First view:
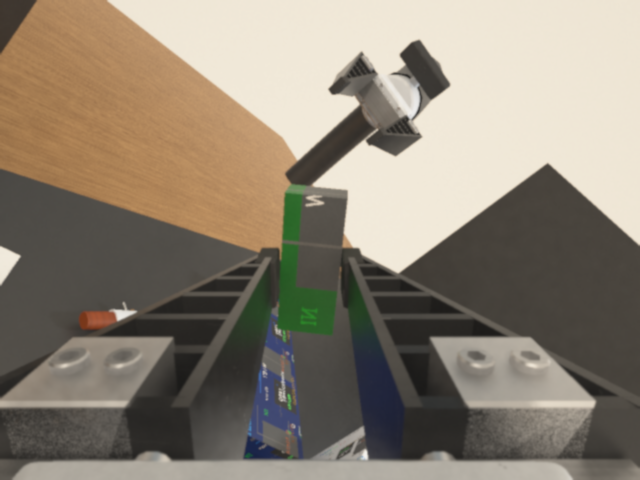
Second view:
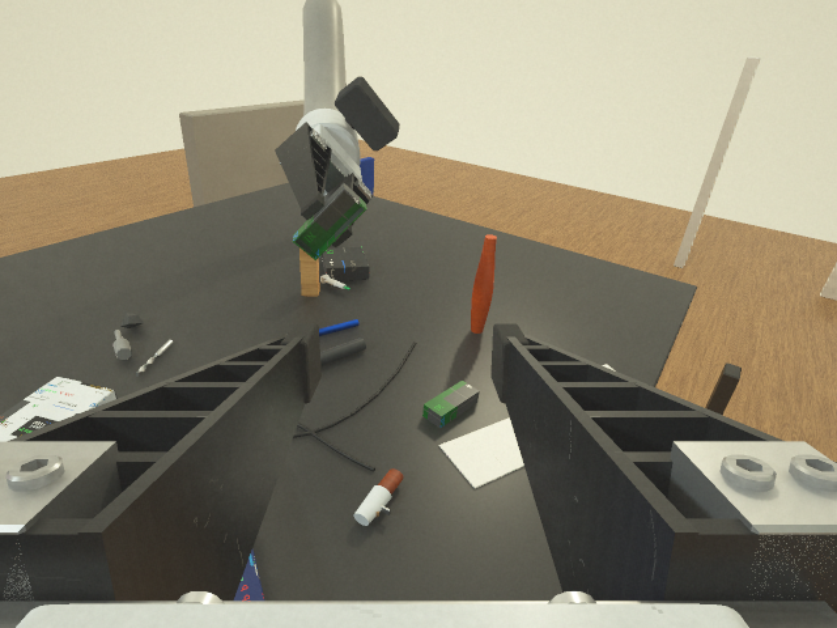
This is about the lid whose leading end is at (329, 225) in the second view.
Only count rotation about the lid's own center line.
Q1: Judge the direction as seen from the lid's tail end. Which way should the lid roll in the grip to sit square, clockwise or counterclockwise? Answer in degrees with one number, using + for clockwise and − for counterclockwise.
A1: -4.7
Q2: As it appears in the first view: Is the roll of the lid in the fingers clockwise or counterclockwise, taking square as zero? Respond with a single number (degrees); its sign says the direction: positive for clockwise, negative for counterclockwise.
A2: 4.7
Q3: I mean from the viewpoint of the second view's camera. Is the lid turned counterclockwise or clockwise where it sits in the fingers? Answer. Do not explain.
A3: Counterclockwise
